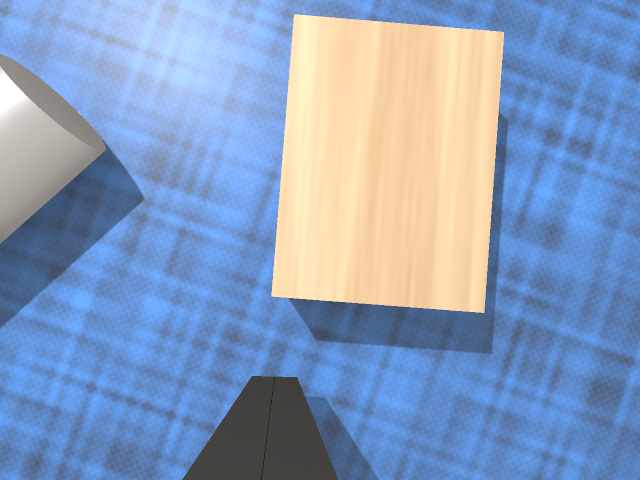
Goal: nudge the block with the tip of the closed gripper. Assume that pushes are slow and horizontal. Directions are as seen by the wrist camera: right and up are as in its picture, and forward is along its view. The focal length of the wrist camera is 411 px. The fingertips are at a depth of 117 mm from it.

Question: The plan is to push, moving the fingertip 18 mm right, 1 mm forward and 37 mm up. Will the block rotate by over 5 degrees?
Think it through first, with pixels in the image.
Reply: The push goes from (276, 389) to (338, 258).
In the image, it goes mostly up.
The center of mass is at (380, 172).
The push's line passes through the center of mass.
Pushing up, through the center of mass, slides it with almost no turn.
Answer: No.

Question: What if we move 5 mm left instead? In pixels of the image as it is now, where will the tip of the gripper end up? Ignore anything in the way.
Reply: (258, 389)

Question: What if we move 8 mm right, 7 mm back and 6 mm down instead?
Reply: (303, 422)

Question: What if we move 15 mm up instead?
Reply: (276, 337)

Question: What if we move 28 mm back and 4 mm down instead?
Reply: (262, 454)

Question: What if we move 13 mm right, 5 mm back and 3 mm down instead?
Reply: (321, 407)

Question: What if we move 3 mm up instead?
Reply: (276, 378)
